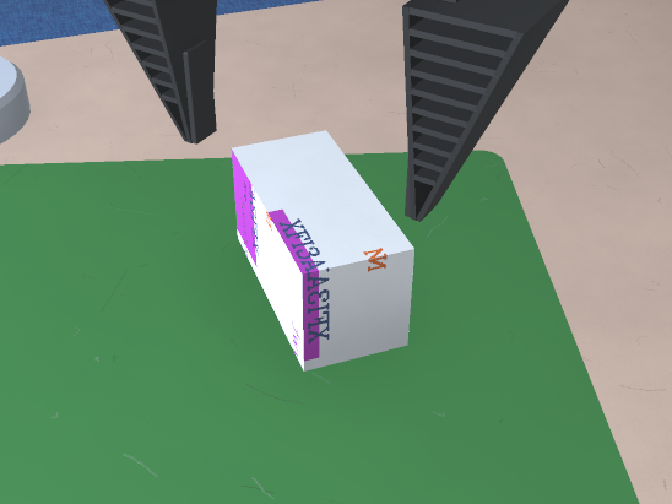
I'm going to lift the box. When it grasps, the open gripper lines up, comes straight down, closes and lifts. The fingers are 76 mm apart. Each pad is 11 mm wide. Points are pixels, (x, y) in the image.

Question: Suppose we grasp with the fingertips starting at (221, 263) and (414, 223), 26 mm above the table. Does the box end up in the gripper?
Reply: Yes
